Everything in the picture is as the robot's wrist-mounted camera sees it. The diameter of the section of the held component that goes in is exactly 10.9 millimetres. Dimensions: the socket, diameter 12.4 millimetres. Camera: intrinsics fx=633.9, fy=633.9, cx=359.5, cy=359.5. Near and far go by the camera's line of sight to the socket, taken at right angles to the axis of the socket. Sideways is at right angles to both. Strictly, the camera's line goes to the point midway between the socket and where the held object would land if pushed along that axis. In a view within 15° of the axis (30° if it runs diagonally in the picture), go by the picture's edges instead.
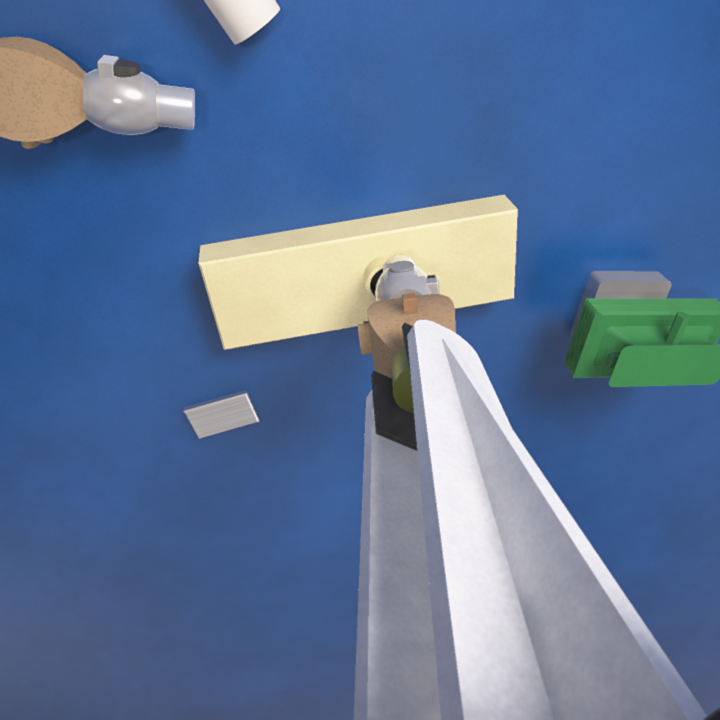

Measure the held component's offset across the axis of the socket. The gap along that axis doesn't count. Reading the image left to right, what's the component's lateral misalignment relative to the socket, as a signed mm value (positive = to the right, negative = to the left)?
+4.9 mm
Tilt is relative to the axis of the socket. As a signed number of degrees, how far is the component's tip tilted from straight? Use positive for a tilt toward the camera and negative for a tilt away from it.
-7°
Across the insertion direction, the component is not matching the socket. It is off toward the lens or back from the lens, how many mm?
Toward the lens, 4.1 mm.
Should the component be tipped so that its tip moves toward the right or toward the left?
Its tip should move toward the left.
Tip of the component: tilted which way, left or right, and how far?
5° to the right
